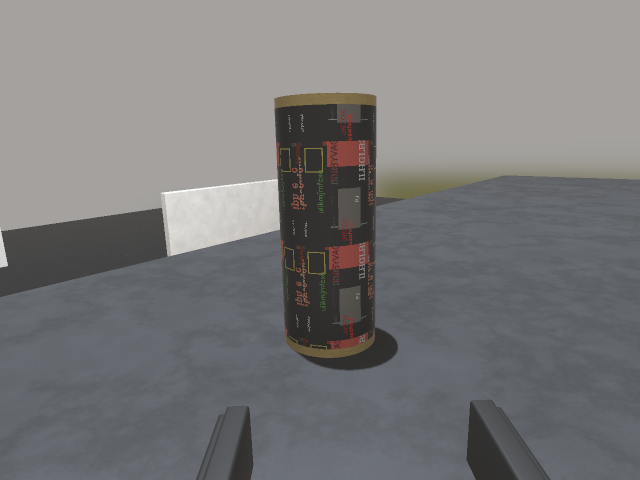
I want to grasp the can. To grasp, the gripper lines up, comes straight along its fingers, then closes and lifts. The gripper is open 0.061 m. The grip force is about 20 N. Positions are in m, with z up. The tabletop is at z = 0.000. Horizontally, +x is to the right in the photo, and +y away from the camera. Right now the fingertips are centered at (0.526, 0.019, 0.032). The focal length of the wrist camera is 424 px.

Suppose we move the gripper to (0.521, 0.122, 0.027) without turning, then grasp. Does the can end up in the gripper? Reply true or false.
false
